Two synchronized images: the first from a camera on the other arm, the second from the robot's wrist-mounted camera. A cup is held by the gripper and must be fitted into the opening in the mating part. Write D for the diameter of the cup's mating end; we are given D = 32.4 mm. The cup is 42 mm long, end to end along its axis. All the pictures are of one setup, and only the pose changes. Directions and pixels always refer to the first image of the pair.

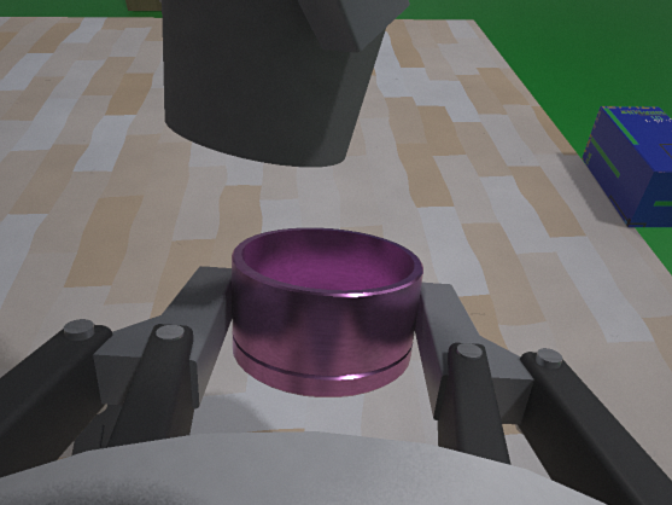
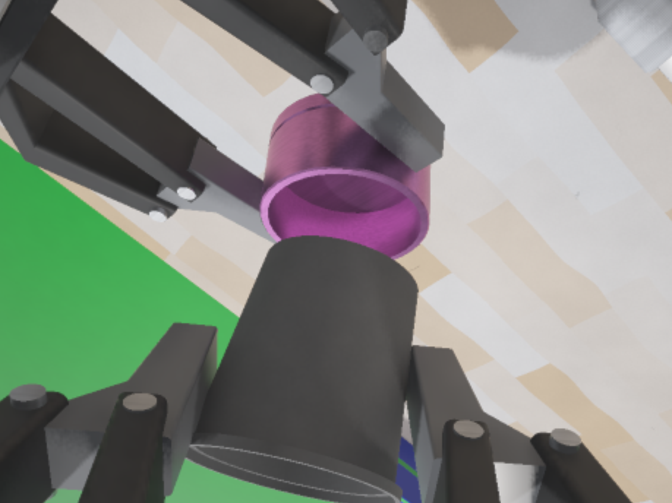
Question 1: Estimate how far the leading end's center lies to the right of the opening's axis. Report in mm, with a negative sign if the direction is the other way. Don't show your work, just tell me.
-15.1
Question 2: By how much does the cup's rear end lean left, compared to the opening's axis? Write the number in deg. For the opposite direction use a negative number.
-8
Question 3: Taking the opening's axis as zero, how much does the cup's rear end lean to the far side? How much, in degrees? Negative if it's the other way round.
-6
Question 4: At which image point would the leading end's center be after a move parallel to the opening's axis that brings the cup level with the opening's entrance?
x=257, y=269

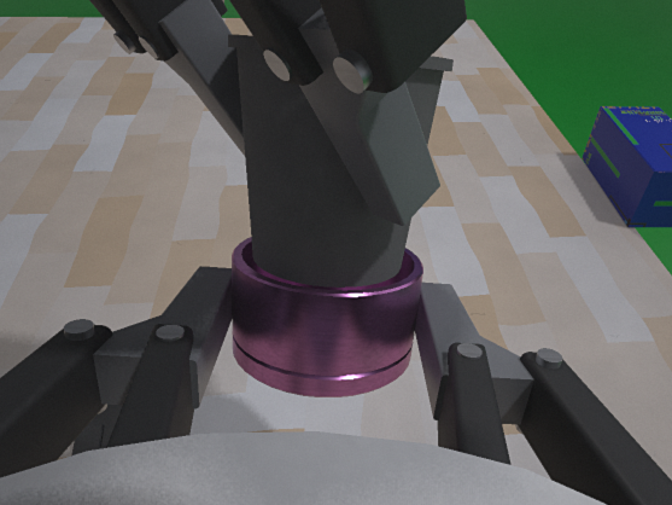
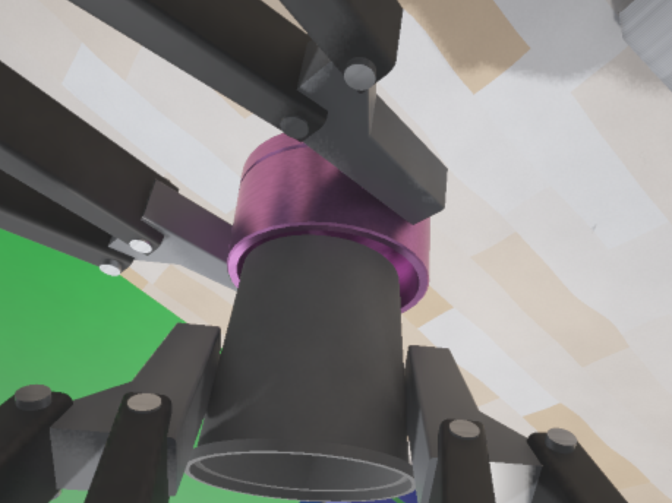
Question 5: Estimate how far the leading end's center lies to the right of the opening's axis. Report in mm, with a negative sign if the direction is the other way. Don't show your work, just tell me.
-0.3
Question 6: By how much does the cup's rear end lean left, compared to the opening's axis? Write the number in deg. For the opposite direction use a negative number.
0
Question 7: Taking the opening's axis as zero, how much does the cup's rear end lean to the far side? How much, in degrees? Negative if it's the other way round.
0
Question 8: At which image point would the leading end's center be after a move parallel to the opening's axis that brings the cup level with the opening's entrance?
x=328, y=258
